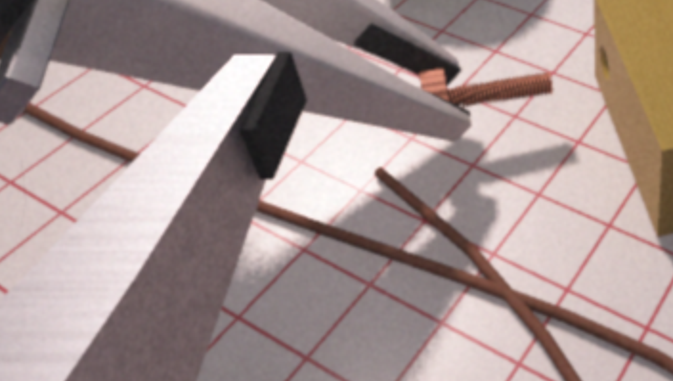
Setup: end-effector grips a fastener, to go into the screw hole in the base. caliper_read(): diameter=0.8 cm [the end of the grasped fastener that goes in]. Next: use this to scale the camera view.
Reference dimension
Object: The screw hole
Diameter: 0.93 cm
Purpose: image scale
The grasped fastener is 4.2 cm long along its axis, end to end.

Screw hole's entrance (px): x=604, y=62
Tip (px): x=550, y=82
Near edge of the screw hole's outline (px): x=607, y=61
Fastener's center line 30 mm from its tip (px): x=459, y=96
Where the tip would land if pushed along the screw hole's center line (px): x=606, y=72
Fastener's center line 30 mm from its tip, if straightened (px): x=460, y=99
